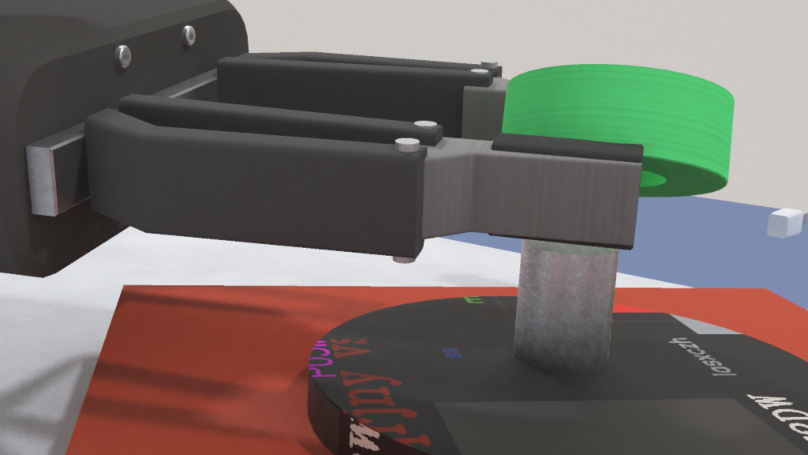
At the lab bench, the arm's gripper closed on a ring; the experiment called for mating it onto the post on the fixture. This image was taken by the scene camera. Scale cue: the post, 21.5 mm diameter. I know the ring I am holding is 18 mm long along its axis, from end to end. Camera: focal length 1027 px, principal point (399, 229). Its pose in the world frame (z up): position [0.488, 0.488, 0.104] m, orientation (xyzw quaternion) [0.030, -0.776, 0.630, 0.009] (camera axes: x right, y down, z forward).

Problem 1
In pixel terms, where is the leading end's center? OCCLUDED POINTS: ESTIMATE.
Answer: (610, 176)
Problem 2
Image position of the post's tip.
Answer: (570, 243)
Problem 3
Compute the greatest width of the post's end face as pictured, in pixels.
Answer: 97
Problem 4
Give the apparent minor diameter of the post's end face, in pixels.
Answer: 20
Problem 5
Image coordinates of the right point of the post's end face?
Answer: (619, 248)
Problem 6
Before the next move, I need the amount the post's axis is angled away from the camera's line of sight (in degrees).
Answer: 78
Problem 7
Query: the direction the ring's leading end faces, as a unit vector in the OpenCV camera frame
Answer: [-0.12, 0.99, -0.11]
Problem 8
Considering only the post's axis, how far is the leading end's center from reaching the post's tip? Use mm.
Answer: 15.9 mm
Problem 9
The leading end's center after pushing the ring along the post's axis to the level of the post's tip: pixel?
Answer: (603, 247)
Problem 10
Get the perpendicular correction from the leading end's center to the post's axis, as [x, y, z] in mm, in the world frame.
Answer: [7.2, -1.6, 0.0]
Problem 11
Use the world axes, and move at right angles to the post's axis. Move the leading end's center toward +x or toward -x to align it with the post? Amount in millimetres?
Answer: 7.2 mm +x
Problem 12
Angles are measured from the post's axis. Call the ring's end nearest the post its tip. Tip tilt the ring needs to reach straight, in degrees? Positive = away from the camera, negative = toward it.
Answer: +19°
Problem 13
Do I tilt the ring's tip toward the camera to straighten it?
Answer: No.
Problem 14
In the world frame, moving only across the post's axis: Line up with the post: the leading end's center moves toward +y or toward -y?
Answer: -y
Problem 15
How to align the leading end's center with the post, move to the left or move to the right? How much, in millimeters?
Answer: 7.3 mm left
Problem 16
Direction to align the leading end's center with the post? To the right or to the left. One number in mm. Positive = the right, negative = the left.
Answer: -7.3
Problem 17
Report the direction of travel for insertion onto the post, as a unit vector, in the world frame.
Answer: [0.00, 0.00, -1.00]
